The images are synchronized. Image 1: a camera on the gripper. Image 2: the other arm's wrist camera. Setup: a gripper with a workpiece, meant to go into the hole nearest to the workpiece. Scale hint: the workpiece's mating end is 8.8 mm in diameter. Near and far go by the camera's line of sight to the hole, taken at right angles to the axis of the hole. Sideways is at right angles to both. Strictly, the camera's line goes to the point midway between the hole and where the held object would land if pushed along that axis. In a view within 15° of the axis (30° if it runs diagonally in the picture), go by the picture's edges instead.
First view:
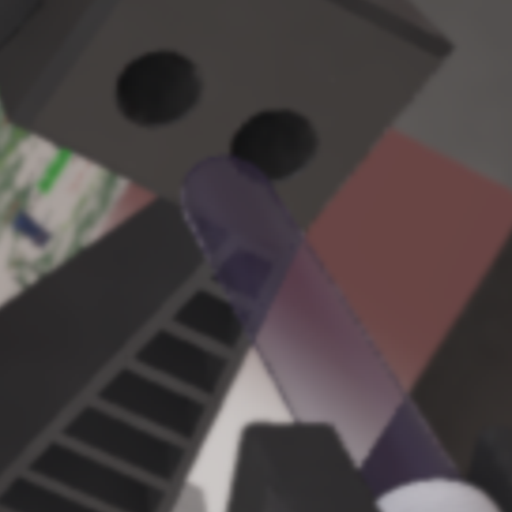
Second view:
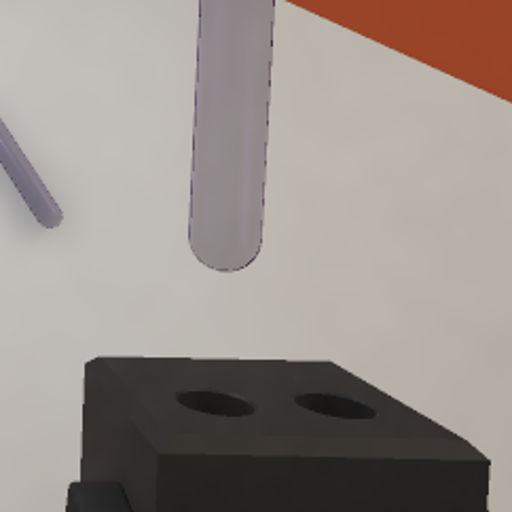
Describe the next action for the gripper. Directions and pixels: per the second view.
It's lined up and straight, so push it straight in.
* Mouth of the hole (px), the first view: (159, 89)
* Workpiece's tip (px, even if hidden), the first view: (213, 176)
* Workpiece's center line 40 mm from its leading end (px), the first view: (387, 471)
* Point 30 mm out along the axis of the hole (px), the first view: (254, 252)
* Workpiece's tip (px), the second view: (223, 270)
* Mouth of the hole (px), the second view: (214, 401)
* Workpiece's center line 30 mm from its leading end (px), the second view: (234, 38)
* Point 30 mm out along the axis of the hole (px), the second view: (226, 174)
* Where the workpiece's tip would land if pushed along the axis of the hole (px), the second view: (216, 401)
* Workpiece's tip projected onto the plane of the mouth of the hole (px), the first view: (161, 89)
